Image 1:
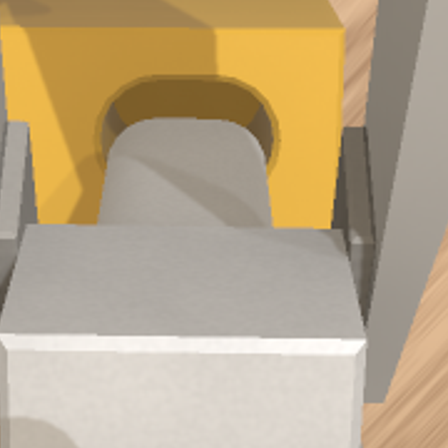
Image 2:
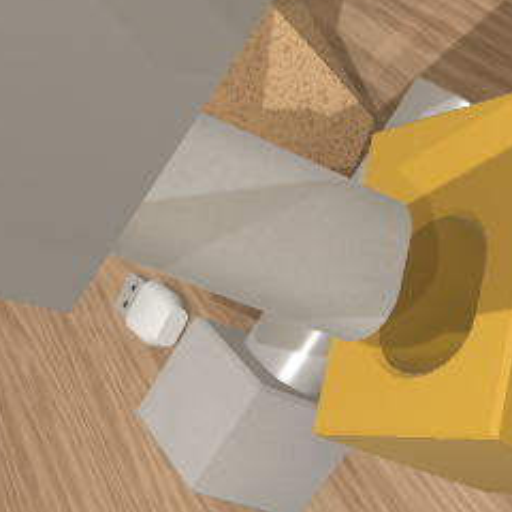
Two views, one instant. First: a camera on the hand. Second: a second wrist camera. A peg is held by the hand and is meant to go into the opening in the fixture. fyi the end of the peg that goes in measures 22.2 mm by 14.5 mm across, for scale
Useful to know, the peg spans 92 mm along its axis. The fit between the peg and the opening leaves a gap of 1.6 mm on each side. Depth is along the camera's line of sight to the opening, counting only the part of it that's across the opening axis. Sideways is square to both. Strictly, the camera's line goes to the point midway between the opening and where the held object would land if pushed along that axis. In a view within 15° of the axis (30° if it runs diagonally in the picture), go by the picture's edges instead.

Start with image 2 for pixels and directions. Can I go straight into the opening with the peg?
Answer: No. Tilt the peg's back end 4° towards the camera, pivoting on its tip. Shift the peg 1.2 mm towards the camera. Then slide it straight in.
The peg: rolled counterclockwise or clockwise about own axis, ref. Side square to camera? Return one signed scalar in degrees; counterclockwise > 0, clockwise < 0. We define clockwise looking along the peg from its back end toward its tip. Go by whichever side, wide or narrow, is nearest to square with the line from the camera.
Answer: 22
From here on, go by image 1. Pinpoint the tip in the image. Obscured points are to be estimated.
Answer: (186, 167)
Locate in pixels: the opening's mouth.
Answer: (187, 141)
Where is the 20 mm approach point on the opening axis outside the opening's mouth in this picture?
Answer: (186, 174)
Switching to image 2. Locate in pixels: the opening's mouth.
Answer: (426, 292)
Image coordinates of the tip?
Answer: (370, 271)
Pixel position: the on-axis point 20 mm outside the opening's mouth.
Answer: (334, 250)
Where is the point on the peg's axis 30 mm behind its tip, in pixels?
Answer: (208, 204)
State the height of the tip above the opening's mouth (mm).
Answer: 10.9 mm
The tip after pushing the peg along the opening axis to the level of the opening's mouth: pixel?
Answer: (419, 293)
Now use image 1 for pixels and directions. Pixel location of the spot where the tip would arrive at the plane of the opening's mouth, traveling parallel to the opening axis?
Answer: (186, 149)
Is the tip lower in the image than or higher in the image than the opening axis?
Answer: lower
